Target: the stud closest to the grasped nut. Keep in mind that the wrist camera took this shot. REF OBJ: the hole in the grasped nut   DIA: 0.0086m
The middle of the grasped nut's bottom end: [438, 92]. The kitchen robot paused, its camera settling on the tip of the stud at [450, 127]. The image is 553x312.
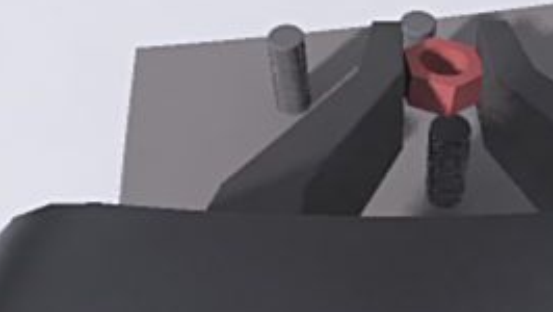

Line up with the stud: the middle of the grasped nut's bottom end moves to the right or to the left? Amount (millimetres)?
right, 3 mm

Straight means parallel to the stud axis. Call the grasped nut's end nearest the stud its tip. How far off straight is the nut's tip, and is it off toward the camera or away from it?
9°, toward the camera

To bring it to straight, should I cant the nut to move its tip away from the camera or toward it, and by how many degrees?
Tip away from the camera, 9°

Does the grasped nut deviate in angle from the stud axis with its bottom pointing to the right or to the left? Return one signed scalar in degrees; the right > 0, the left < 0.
-5

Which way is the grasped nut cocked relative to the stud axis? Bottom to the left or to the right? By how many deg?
left, 5 degrees

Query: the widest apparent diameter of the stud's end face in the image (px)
42 px

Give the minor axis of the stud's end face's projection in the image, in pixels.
31 px

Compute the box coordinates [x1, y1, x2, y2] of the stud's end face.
[429, 112, 471, 143]

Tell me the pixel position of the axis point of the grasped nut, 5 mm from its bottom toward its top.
[442, 69]

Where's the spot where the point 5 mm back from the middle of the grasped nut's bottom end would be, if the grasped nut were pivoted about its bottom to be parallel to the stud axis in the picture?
[439, 72]

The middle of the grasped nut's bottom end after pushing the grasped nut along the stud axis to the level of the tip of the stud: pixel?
[436, 123]
